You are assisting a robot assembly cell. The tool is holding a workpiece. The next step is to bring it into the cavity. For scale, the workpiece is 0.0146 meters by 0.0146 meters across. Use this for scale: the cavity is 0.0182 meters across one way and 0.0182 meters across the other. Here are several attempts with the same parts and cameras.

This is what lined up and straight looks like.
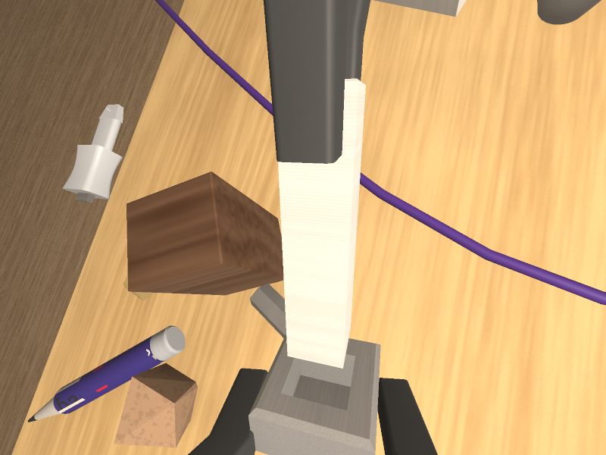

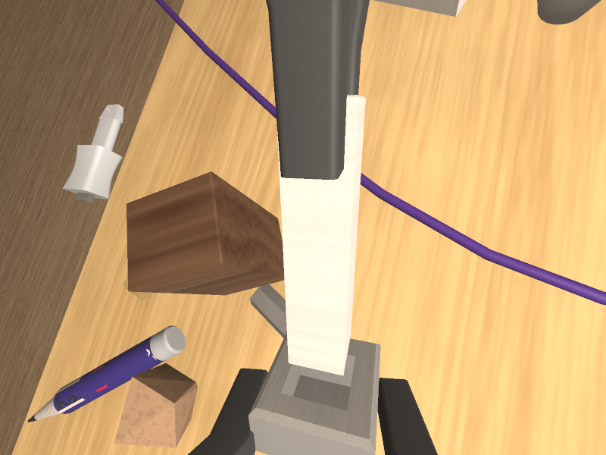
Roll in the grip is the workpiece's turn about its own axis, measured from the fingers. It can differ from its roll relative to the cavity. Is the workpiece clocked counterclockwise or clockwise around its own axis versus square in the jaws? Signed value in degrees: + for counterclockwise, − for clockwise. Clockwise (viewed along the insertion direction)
-1.9
